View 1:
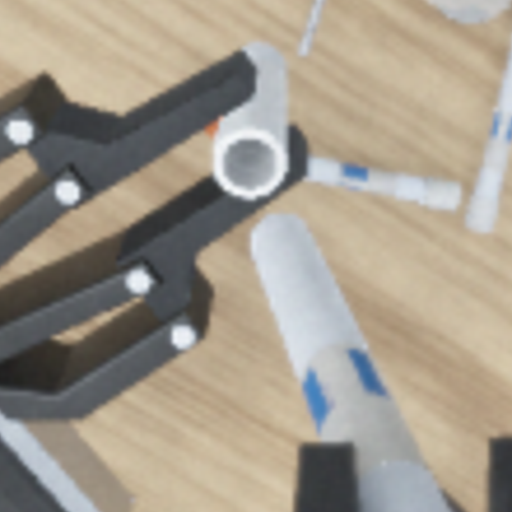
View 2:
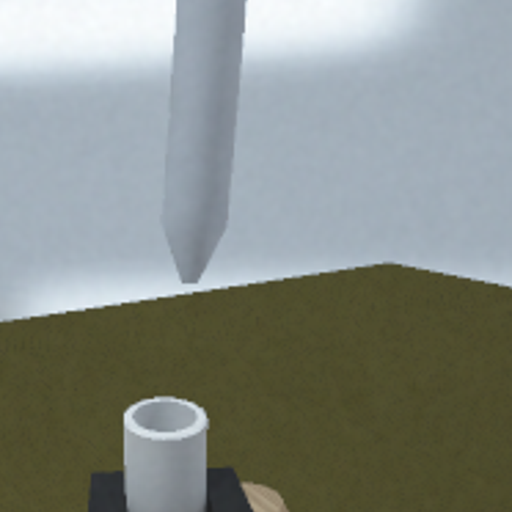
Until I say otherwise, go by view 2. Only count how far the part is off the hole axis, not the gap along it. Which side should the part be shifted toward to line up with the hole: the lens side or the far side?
the lens side
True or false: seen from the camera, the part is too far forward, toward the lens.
False
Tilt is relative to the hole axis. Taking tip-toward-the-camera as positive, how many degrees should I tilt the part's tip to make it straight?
-9 degrees
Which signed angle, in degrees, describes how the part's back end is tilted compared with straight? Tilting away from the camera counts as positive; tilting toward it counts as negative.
+9°
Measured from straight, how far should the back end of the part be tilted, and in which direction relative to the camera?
9°, toward the camera
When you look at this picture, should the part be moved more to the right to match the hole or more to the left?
left
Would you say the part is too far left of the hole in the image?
No
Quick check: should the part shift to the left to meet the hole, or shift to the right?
It should shift to the left.
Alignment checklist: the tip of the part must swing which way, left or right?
right
